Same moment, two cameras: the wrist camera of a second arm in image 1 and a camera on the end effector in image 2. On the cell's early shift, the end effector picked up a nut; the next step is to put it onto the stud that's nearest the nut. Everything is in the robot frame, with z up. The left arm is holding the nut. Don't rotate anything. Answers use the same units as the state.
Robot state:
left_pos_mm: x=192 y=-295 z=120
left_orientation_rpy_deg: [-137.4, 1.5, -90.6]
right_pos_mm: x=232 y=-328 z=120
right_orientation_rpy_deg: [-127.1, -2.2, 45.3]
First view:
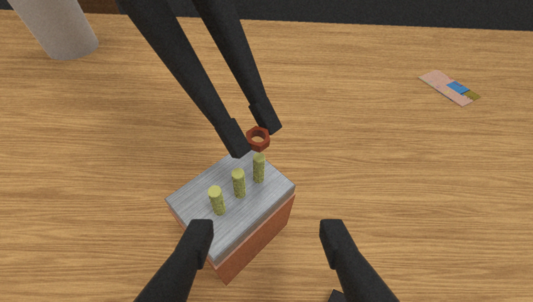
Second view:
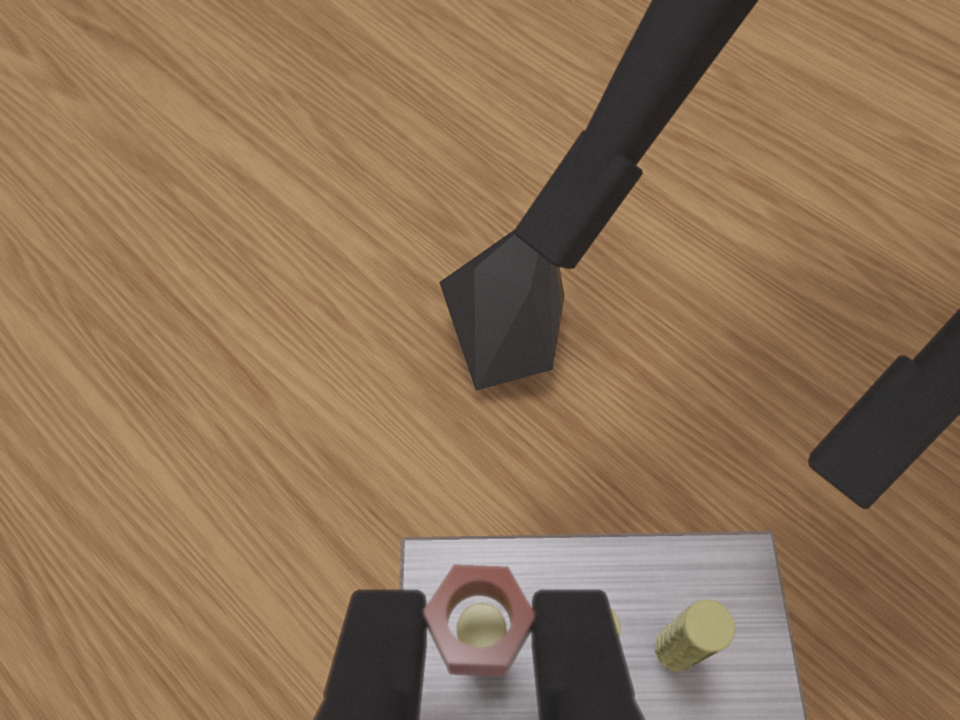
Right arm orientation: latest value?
[-127.1, -2.2, 45.3]
